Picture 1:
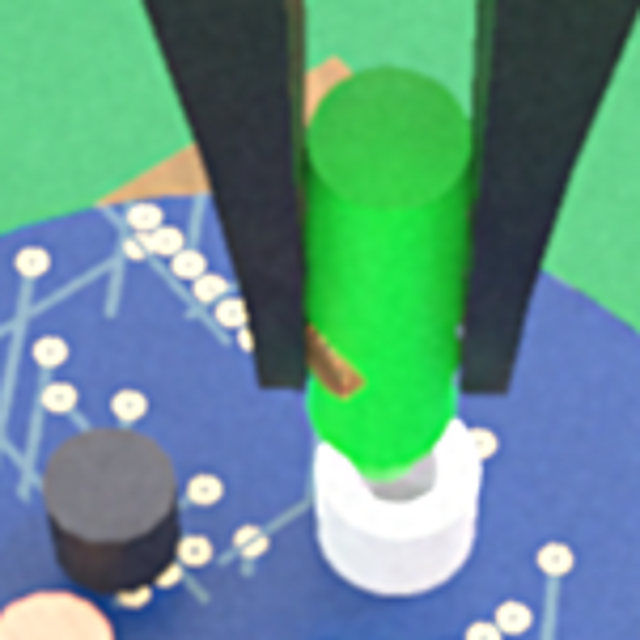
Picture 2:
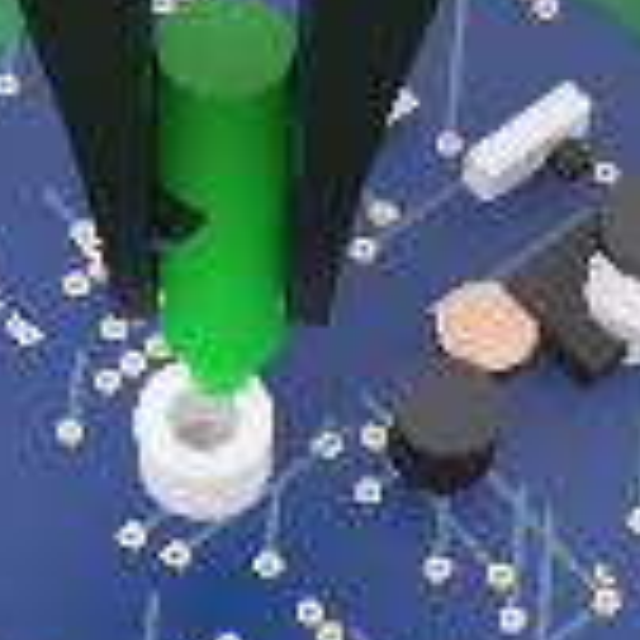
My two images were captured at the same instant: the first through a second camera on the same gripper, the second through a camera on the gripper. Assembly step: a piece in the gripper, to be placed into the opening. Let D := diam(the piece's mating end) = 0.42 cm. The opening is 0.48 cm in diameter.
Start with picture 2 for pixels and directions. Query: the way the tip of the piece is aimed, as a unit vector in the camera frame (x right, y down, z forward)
[-0.03, 0.40, 0.92]
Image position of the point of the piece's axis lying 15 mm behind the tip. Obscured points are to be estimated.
[222, 218]
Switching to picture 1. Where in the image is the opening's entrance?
[398, 467]
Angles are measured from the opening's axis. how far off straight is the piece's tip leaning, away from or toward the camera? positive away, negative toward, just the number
+6.6°
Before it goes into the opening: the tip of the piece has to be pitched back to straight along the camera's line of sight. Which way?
Toward the lens
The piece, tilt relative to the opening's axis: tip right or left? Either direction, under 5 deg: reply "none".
none
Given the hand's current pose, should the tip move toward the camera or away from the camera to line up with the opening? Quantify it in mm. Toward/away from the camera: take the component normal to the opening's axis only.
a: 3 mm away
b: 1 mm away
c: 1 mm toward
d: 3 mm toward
b
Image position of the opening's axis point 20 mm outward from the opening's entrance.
[408, 235]
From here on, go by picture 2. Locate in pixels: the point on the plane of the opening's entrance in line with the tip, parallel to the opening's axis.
[220, 399]
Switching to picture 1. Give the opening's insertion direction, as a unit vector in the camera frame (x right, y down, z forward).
[-0.04, 0.37, 0.93]
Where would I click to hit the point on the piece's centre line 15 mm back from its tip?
[384, 303]
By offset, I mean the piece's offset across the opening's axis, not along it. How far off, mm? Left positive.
1 mm
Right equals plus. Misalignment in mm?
-1 mm
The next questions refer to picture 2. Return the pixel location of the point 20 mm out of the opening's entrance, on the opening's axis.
[203, 252]
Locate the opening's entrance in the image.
[204, 417]
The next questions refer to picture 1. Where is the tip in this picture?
[380, 447]
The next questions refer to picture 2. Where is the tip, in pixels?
[220, 371]
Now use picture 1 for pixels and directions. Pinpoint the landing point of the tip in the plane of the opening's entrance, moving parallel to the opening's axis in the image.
[379, 486]
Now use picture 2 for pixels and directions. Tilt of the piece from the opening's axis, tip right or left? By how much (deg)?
0.3 deg left
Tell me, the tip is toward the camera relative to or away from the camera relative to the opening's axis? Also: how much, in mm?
1 mm away
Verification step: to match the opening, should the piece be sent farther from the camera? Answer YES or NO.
NO
